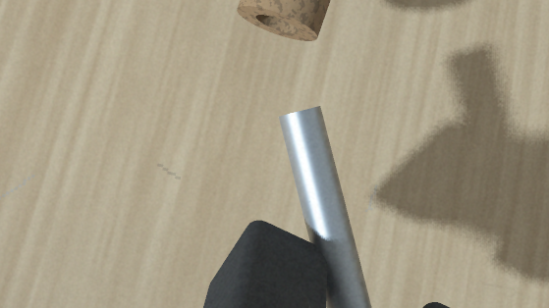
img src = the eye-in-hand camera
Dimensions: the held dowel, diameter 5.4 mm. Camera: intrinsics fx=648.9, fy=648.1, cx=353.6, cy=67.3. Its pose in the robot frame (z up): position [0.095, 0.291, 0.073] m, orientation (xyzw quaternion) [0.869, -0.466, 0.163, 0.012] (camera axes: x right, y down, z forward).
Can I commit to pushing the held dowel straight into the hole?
No. Swing the held dowel's tail end 33.4 degrees left and 6.1 degrees towards the camera, pivoting on its tip. Move the held dowel 6.4 mm left and 2.7 mm away from the camera. Then push it straight in.

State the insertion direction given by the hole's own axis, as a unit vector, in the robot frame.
[0.97, 0.24, 0.00]

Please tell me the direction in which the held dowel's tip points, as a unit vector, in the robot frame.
[0.67, 0.74, 0.01]

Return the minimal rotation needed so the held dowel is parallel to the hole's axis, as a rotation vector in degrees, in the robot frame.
[0, 1, -34]

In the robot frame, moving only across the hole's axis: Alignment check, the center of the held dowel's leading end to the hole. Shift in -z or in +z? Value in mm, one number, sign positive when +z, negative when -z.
-3.6

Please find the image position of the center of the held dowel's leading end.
[299, 111]

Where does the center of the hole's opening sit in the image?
[277, 24]

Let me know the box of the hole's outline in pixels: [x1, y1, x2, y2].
[255, 14, 298, 33]

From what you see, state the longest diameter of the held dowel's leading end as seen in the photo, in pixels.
43 px

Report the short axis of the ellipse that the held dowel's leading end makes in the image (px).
1 px

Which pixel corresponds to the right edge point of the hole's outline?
[298, 31]

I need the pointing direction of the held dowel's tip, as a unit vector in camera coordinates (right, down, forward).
[-0.25, -0.97, 0.05]

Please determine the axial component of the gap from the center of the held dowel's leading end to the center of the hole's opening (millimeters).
10.3 mm

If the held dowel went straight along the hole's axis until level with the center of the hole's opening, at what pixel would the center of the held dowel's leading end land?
[325, 35]

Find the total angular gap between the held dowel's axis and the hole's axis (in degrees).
33.9 degrees
